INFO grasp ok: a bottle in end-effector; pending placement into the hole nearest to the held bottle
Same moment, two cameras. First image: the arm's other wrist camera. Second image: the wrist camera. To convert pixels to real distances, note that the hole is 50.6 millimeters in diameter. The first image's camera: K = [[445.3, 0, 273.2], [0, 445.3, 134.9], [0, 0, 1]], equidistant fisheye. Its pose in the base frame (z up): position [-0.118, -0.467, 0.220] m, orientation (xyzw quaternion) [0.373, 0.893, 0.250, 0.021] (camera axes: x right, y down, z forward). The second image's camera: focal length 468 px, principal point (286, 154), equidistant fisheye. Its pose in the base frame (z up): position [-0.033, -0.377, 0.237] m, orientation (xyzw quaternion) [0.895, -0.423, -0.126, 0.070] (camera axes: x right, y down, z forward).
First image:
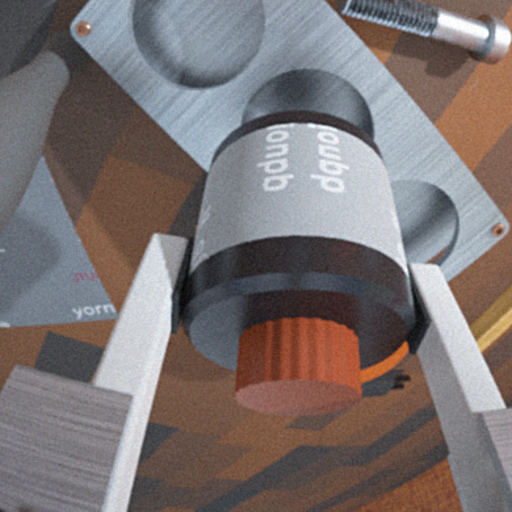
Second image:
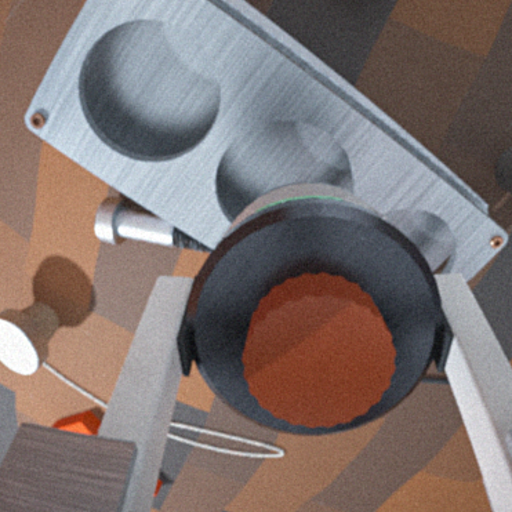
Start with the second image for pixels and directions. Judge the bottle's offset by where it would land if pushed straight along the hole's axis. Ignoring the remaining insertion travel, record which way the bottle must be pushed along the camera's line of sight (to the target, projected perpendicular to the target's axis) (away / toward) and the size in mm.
Toward, 2.1 mm
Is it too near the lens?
No
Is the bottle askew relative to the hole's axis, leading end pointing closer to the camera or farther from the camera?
Farther
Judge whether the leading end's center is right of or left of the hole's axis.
Right
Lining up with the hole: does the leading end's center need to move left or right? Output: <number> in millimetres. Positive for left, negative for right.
4.3
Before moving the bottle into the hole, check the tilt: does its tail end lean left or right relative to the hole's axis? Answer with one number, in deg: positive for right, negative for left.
-0.9
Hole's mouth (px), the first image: (307, 136)
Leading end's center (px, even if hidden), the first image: (297, 177)
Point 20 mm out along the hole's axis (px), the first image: (309, 154)
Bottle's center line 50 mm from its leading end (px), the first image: (298, 351)
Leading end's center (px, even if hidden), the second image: (308, 266)
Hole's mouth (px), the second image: (285, 187)
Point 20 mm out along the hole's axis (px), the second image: (287, 215)
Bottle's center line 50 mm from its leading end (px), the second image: (316, 339)
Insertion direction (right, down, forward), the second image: [-0.04, -0.39, 0.92]
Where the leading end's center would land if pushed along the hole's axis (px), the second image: (297, 190)
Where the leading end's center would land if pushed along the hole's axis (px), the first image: (295, 130)
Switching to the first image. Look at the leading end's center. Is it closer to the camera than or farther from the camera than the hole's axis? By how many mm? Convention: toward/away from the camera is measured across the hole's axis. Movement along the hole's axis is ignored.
Closer, 2.7 mm
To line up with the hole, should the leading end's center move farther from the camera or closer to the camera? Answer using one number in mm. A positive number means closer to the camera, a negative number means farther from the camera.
-2.7
